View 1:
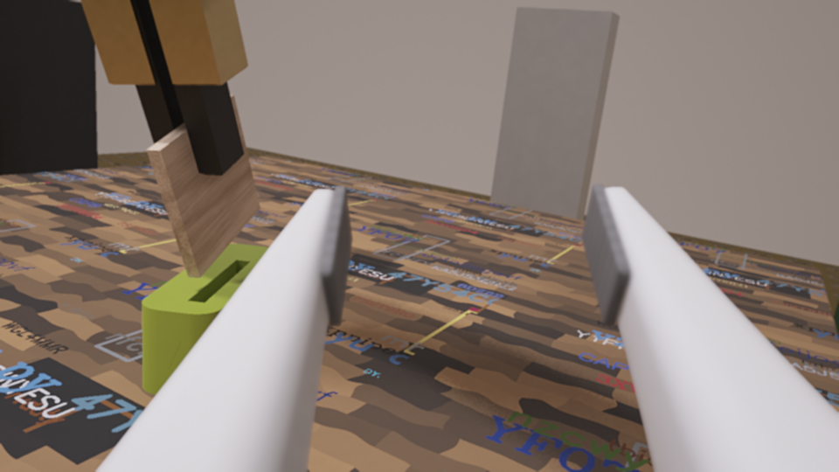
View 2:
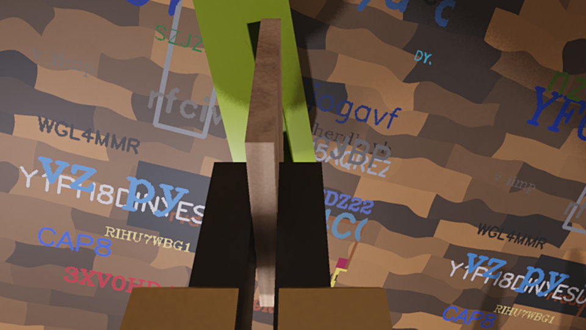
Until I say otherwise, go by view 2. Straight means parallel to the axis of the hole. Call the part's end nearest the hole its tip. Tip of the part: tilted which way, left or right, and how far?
5° to the right
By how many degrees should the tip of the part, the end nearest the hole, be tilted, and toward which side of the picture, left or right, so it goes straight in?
5° to the left
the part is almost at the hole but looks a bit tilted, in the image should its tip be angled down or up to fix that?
its tip should be angled down.
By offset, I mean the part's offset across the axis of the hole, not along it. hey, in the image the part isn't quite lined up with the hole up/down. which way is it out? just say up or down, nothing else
up
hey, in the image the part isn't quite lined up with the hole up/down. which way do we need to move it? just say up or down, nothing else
down
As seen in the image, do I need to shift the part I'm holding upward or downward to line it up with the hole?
downward
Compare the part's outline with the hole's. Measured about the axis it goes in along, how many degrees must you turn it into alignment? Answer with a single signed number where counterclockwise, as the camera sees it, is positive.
+9 degrees
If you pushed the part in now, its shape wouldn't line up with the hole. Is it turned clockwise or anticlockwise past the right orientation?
It's turned clockwise past it.
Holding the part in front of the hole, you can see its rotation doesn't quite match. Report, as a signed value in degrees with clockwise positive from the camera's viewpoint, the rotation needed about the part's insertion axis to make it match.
-9 degrees
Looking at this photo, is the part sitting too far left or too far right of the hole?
It's sitting too far left.
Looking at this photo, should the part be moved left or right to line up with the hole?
It should be moved right.
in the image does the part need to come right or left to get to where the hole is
right
